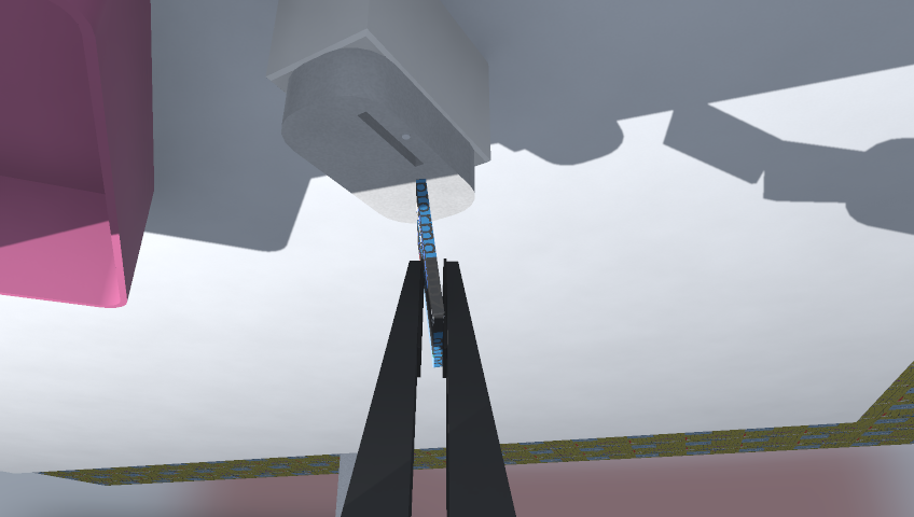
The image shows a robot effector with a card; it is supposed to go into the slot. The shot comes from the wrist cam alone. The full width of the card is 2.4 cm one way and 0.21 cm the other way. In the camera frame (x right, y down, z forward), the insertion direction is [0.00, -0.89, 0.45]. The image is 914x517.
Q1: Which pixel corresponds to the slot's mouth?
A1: (392, 140)

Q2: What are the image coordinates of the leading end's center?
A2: (421, 213)

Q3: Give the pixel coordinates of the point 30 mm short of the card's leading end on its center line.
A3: (437, 333)

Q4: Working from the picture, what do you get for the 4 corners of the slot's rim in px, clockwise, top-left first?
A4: (357, 115), (366, 111), (423, 163), (415, 166)

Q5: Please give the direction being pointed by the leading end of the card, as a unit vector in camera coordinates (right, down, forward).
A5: [-0.13, -0.83, 0.53]

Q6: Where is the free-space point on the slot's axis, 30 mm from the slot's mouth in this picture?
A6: (386, 248)

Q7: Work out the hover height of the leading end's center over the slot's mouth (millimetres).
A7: 25 mm

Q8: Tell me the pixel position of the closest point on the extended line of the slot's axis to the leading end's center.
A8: (387, 228)

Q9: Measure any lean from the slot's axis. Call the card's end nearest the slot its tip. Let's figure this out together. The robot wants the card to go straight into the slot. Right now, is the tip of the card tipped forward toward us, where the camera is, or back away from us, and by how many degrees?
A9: Back away from us, 7 degrees.

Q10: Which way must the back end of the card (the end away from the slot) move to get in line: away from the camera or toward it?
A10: Away from the camera

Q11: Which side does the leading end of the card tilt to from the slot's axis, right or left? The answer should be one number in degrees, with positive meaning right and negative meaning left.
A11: -7

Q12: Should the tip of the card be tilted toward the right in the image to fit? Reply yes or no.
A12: yes

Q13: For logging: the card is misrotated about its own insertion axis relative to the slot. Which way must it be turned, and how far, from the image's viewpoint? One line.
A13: counterclockwise 33 degrees

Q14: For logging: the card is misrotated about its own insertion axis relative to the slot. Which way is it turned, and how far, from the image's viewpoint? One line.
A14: clockwise 33 degrees

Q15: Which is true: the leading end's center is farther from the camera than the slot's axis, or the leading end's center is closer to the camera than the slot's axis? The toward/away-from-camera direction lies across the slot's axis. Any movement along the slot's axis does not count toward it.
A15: closer

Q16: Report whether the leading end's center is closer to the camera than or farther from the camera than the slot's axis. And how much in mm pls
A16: closer, 8 mm

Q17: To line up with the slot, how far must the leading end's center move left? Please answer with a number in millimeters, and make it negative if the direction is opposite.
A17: 8

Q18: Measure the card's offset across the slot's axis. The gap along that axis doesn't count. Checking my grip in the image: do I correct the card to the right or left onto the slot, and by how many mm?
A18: Left, 8 mm

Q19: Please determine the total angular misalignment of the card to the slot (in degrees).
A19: 10°
